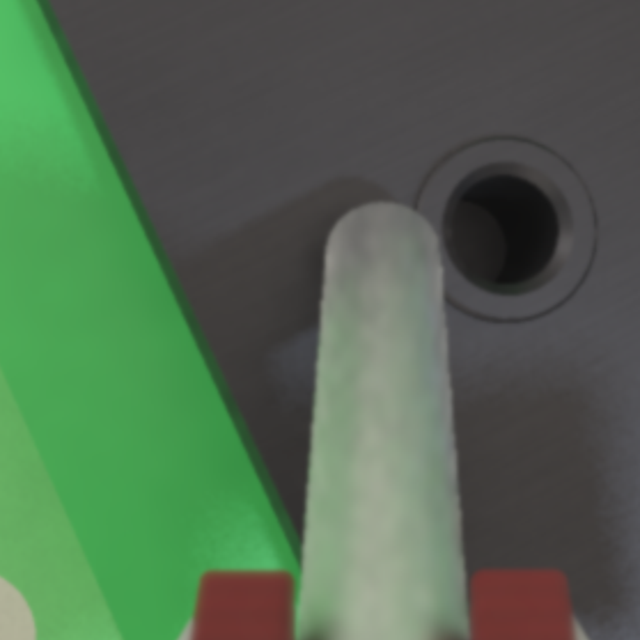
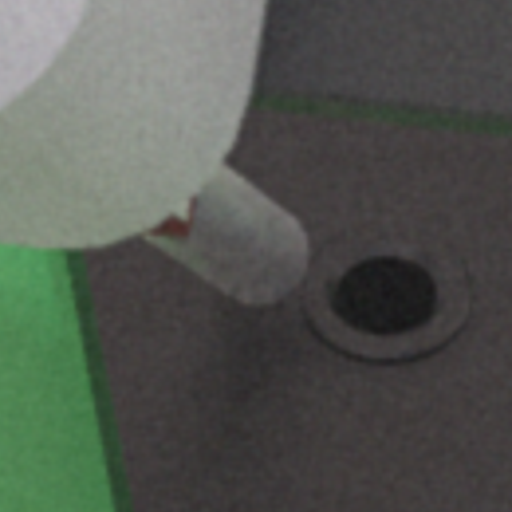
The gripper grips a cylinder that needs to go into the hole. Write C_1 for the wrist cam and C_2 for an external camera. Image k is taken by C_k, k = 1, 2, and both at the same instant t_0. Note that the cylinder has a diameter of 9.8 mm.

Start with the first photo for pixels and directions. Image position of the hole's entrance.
(508, 228)
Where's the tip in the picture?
(383, 254)
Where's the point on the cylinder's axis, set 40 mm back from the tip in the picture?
(383, 531)
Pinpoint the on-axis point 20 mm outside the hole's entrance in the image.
(563, 205)
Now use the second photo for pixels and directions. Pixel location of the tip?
(260, 255)
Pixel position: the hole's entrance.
(386, 288)
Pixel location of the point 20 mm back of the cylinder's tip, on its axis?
(201, 213)
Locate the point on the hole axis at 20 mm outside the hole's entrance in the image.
(387, 155)
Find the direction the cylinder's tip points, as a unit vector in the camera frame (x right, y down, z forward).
[0.25, 0.15, 0.96]
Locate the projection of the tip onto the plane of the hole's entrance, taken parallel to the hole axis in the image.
(261, 284)
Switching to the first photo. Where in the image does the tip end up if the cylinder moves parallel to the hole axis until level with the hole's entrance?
(376, 257)
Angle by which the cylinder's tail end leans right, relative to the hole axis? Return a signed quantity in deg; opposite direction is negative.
-7
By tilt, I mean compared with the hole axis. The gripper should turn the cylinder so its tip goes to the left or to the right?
So the tip goes to the left.
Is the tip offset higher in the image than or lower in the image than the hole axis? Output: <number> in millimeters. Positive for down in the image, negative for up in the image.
2.8
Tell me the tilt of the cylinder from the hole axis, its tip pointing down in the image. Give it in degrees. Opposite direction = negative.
-30
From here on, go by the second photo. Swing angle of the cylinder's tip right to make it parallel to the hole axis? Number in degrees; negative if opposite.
-15
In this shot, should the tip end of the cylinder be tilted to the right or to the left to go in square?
It should be tilted to the left.
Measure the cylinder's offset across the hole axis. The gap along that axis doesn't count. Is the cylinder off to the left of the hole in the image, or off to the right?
It's off to the left.
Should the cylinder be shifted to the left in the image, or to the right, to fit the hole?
It should be shifted to the right.
